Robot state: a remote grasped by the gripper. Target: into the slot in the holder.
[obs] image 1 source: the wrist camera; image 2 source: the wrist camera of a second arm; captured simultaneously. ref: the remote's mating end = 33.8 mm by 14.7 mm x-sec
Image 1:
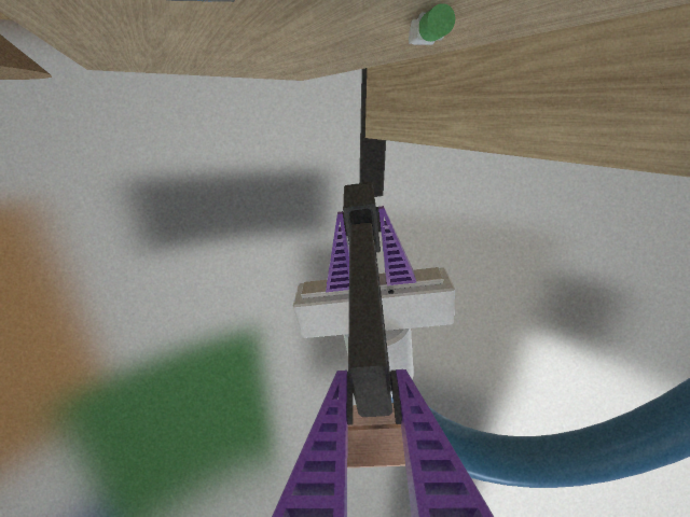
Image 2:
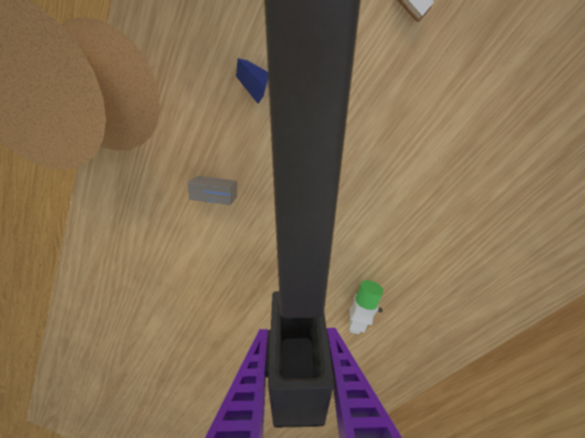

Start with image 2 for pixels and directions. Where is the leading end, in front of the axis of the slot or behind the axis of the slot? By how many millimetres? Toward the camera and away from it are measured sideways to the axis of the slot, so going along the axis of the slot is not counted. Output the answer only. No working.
5 mm behind

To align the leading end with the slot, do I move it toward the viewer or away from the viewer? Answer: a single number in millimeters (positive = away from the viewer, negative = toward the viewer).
-5

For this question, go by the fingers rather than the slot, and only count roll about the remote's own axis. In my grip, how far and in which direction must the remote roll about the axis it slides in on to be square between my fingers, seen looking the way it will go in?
6° clockwise

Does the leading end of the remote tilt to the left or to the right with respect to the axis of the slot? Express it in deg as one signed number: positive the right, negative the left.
0

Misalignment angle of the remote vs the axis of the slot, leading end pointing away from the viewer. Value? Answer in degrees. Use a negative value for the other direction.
0

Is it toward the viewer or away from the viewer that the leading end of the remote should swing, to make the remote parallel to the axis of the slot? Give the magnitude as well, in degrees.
0°

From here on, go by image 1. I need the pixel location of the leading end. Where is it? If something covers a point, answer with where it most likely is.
(363, 244)

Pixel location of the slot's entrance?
(362, 231)

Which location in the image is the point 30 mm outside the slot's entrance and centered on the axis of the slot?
(364, 253)

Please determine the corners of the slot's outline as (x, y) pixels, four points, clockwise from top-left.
(348, 211), (370, 208), (375, 249), (355, 251)

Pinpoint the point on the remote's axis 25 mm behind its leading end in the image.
(364, 266)

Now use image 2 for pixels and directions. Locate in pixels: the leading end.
(300, 279)

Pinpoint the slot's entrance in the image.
(298, 331)

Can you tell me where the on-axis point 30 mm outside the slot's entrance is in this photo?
(300, 285)

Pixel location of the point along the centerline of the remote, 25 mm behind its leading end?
(301, 227)

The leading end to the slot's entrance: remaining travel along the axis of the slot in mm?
27 mm

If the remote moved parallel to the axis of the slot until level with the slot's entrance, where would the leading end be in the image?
(299, 320)

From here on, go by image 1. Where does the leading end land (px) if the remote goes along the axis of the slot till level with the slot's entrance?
(362, 224)
